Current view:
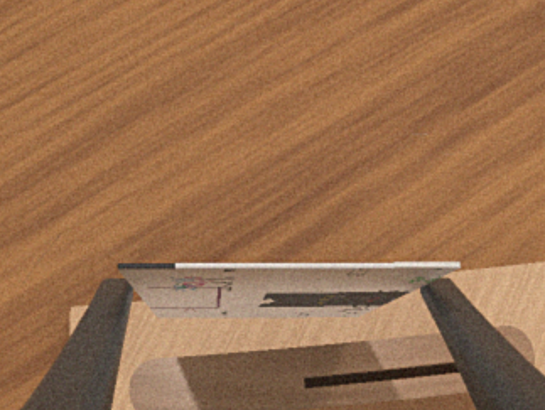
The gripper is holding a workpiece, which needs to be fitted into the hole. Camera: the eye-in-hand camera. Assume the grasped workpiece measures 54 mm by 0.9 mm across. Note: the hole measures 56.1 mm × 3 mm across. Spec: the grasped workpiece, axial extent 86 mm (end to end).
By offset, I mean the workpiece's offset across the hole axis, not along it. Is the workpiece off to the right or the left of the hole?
It's off to the left.
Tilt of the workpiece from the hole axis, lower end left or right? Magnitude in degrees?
8 degrees left
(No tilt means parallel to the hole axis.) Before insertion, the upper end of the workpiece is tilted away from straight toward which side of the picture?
Right
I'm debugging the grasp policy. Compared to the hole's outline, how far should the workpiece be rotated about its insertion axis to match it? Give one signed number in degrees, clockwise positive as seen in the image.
-3°
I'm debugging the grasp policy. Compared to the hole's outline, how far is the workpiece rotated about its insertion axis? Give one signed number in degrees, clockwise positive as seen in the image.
3°
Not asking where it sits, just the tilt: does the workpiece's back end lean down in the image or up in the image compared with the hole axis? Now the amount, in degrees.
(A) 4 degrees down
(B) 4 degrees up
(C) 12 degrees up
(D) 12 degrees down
D
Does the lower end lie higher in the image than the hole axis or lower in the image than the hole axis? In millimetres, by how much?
15.1 mm higher
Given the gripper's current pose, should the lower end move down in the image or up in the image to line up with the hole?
Down
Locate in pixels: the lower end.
(259, 316)
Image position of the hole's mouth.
(406, 372)
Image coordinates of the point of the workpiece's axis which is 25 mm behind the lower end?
(265, 306)
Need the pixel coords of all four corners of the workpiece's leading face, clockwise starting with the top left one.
(162, 314), (353, 313), (353, 317), (162, 317)
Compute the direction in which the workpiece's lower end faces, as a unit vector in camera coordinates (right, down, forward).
[0.00, 0.20, 0.98]
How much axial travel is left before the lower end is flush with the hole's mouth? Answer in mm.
Unclear when looking along the axis: roughly 0 to 16 mm. A side view would help.
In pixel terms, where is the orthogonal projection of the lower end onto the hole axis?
(410, 363)
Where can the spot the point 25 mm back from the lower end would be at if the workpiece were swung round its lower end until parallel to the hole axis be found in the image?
(249, 284)
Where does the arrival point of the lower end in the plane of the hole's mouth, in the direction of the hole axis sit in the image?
(262, 327)
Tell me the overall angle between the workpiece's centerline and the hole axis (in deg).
15
